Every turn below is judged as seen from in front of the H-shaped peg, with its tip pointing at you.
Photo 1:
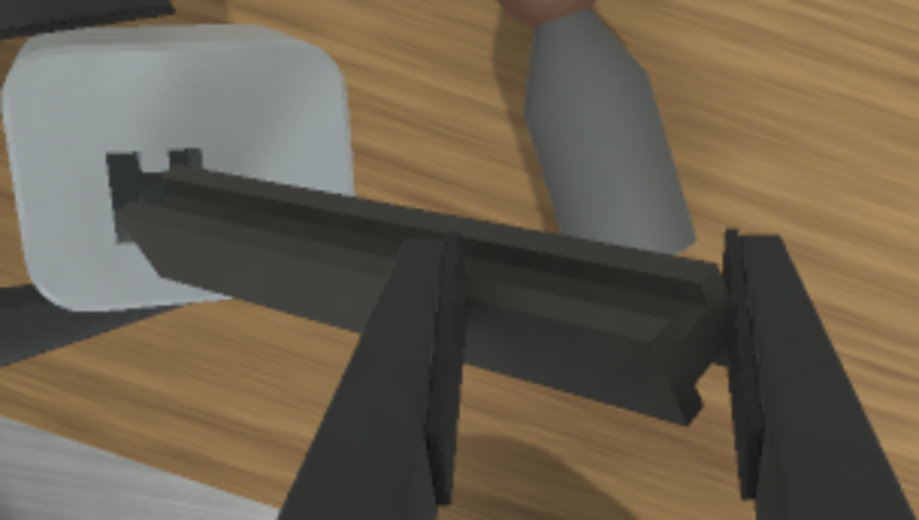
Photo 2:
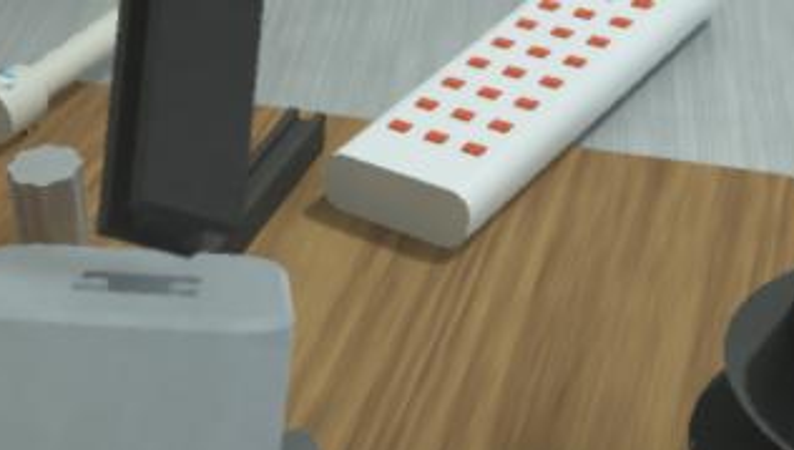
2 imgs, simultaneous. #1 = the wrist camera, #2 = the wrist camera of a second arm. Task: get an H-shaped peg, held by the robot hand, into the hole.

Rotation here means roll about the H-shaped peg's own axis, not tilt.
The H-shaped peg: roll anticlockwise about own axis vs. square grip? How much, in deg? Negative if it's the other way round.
-29
